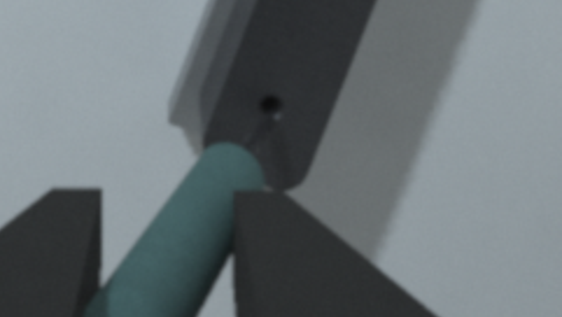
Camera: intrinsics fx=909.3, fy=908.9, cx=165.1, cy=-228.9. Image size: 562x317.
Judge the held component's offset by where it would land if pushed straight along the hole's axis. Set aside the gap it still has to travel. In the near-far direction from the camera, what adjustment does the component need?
Move it nearer the camera.
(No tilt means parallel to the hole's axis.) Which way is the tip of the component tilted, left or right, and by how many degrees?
Right, 20 degrees
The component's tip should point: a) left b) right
a
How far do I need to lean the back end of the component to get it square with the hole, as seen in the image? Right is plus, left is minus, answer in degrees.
20°
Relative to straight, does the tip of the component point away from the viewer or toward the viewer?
away
